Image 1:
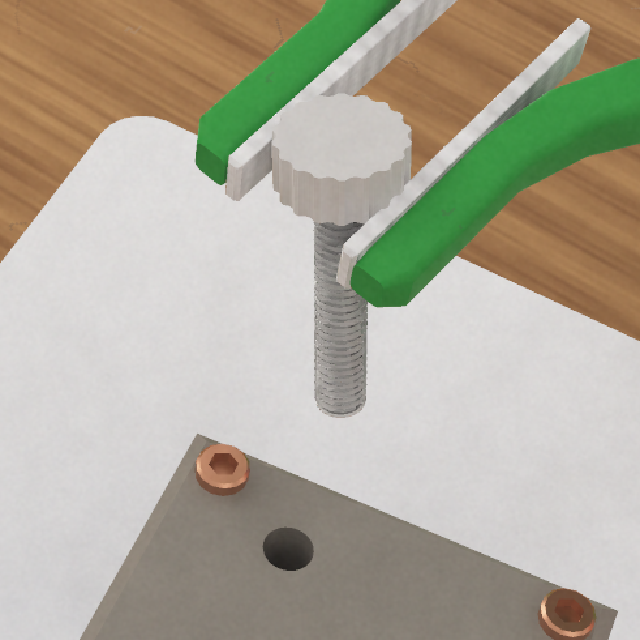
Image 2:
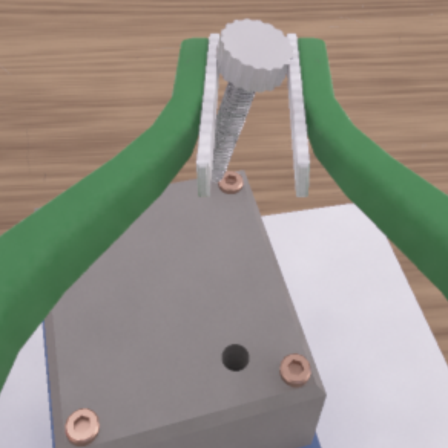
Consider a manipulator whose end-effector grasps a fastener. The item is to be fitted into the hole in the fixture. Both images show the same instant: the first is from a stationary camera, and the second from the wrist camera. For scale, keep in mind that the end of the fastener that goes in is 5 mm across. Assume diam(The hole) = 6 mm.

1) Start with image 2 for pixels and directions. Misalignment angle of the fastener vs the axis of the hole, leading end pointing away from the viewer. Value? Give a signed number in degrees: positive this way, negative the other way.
-1
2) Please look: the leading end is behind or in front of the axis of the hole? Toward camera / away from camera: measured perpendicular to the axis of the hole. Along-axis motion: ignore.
behind
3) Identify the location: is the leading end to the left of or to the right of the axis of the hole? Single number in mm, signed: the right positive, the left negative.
-8.3
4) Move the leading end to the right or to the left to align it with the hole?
right
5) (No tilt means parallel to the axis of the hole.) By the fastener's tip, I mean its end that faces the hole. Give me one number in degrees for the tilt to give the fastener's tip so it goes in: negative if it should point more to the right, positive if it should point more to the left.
-11°
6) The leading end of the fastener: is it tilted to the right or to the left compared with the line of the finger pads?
left
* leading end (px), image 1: (340, 400)
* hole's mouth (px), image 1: (288, 548)
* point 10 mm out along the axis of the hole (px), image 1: (300, 500)
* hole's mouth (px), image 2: (235, 357)
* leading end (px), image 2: (210, 173)
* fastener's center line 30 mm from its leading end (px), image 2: (253, 54)
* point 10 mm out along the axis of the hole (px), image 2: (238, 333)
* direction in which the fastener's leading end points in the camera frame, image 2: [-0.26, 0.75, 0.61]
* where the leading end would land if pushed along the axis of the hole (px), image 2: (202, 306)
